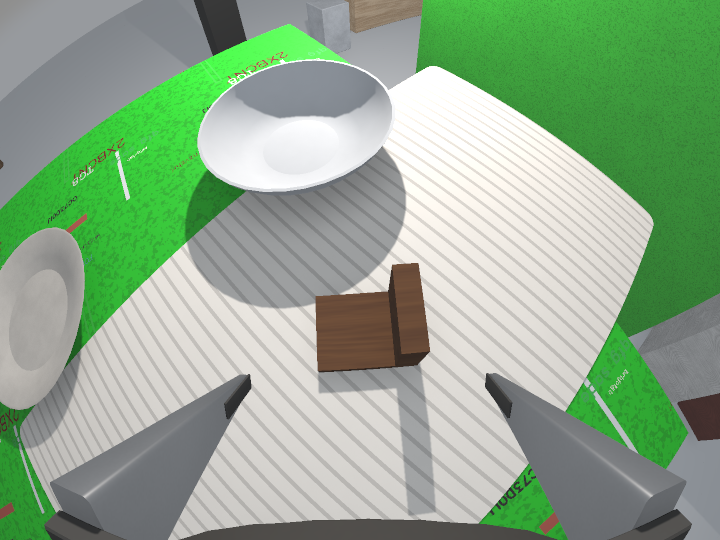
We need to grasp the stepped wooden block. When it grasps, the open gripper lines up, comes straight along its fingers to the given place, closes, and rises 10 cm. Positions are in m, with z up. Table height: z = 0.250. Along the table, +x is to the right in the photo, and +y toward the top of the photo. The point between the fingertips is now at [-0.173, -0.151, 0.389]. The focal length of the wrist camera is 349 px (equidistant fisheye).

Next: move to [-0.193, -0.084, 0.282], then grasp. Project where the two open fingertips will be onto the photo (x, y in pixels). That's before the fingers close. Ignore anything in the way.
[279, 302] and [400, 302]

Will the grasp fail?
Yes

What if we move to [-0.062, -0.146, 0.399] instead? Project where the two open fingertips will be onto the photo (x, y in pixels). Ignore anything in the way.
[552, 357] and [692, 335]

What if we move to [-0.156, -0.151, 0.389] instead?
[294, 383] and [525, 376]
